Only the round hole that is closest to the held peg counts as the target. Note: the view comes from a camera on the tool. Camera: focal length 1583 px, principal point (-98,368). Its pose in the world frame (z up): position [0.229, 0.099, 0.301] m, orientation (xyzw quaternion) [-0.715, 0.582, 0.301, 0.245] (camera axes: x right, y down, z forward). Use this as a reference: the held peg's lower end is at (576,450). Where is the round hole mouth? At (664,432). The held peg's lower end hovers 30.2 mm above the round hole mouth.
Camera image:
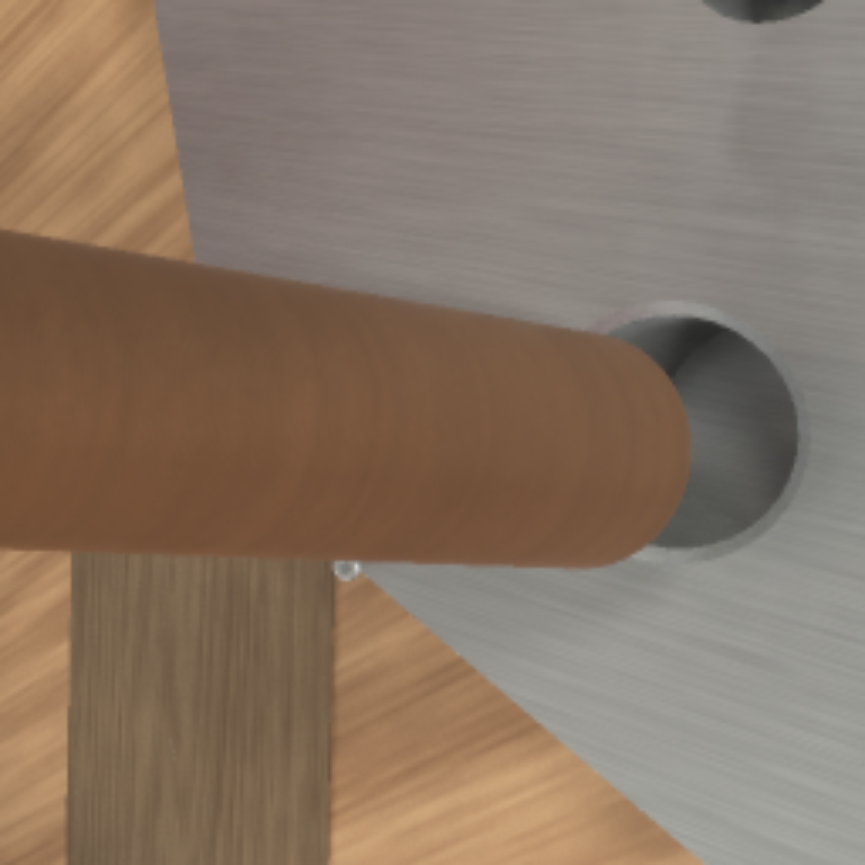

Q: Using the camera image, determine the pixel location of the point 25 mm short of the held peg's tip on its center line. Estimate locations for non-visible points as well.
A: (453,437)
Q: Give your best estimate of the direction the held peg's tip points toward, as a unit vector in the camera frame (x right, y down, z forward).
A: [0.83, 0.09, 0.55]
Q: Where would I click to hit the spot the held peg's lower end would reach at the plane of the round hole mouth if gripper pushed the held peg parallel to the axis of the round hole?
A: (665,442)
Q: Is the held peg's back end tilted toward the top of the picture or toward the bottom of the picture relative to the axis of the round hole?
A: Up
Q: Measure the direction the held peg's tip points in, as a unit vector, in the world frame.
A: [-0.05, -0.20, -0.98]
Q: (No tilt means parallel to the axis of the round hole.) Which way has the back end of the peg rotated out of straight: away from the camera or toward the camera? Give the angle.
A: Away from the camera, 10°
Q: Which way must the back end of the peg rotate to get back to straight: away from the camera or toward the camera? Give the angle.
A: Toward the camera, 10°
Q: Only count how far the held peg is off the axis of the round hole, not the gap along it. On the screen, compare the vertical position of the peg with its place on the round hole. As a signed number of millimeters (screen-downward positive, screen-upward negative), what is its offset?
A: +1.5 mm
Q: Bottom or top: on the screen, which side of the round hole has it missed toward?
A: bottom
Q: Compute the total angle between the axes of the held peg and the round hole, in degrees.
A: 12 deg
